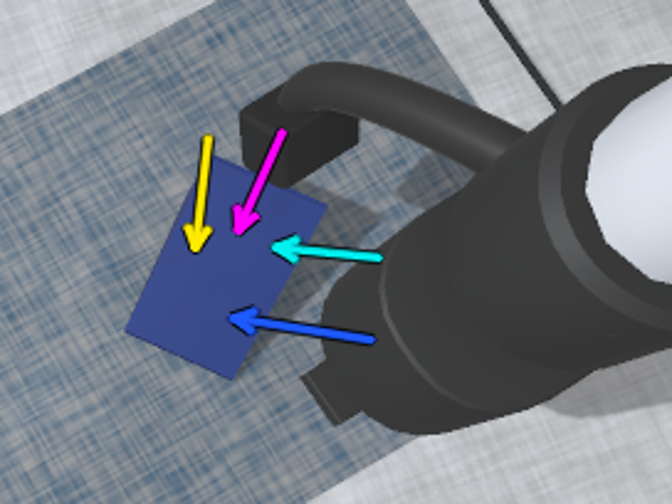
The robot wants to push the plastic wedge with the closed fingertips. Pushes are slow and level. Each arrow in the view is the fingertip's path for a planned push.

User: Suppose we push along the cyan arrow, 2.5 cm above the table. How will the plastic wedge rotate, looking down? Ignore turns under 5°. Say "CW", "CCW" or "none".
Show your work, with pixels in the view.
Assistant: The push goes from [378, 257] to [276, 247].
In the view, it goes mostly left.
The center of mass is at [226, 254]. Projected to the push's height, it's at [235, 245].
The push's line passes through the center of mass.
Pushing left, through the center of mass, slides it with almost no turn.
Answer: none
